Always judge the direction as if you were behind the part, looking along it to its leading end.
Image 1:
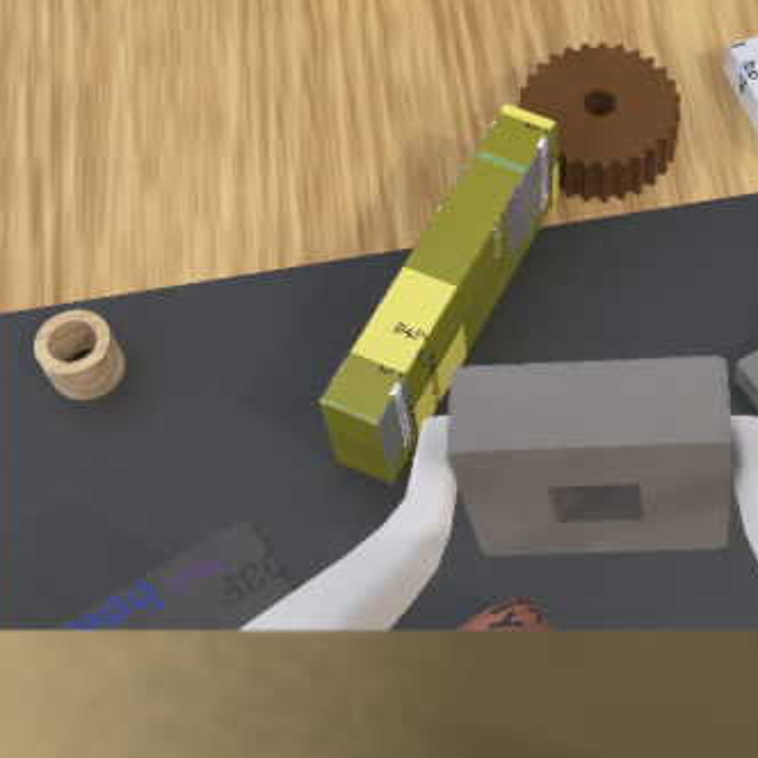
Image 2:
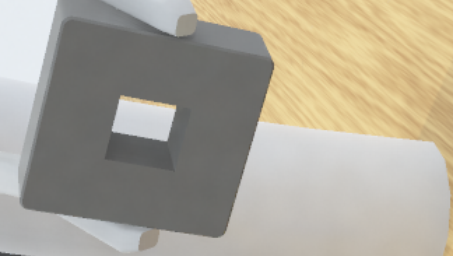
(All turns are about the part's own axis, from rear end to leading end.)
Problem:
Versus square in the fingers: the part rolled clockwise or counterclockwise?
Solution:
Counterclockwise

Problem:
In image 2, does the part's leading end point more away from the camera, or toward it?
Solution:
Toward
